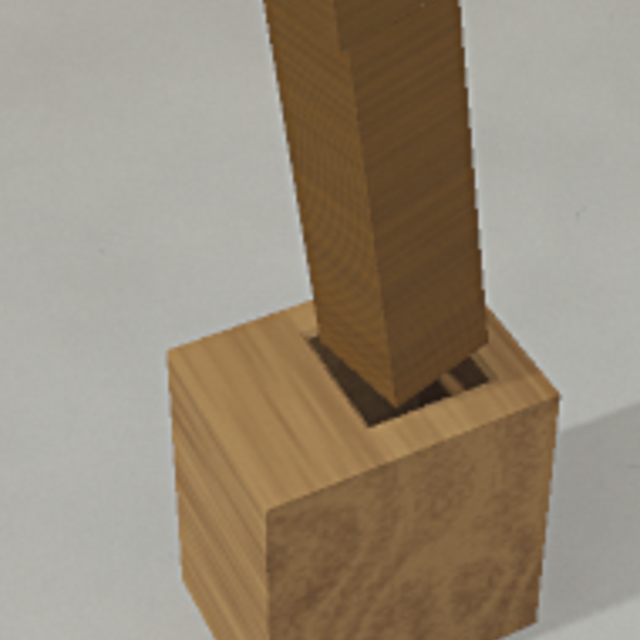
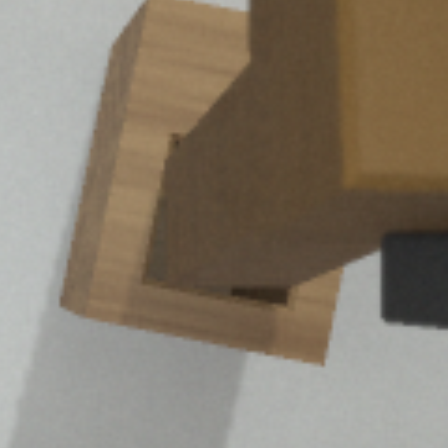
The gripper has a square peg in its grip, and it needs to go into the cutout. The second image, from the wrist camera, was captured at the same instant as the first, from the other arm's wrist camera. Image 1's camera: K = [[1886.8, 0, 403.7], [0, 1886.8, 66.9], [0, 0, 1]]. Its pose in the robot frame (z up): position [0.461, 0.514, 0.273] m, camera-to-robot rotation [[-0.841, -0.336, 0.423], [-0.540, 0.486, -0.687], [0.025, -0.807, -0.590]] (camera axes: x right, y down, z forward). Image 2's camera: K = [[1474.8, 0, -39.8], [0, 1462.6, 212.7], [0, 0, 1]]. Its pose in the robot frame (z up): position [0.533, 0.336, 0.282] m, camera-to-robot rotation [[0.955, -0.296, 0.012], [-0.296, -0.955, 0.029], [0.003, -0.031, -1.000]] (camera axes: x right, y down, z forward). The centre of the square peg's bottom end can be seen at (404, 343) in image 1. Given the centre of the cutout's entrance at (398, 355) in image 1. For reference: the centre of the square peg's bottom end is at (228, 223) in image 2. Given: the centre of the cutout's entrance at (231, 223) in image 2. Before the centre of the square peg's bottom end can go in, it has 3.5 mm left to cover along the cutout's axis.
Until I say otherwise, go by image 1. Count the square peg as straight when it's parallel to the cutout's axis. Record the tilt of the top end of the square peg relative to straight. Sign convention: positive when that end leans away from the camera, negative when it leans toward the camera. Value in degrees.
-4°
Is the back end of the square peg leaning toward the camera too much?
Yes
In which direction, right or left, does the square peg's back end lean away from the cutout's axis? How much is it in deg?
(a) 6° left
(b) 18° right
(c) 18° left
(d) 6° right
a
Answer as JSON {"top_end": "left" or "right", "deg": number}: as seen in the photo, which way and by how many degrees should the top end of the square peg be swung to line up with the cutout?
{"top_end": "right", "deg": 6}
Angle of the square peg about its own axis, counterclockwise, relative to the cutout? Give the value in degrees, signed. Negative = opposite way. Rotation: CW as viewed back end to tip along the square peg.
11
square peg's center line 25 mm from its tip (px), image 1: (390, 231)
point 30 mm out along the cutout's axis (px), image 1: (402, 213)
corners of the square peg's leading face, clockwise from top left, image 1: (320, 342), (411, 281), (488, 344), (396, 409)
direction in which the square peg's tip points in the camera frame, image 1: [0.08, 0.77, 0.64]
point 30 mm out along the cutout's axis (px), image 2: (274, 217)
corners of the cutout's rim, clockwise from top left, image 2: (175, 140), (315, 168), (288, 306), (148, 278)
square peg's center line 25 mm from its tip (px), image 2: (267, 196)
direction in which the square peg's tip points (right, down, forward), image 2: [-0.03, 0.16, 0.99]
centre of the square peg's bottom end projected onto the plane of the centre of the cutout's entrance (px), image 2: (224, 224)
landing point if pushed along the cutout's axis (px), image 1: (403, 359)
